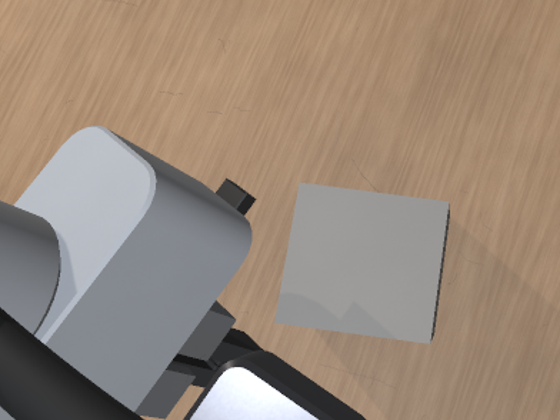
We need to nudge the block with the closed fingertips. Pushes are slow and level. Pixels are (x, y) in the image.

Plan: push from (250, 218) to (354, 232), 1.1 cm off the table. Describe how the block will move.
It slides, and turns clockwise by about 25° (seen from above).
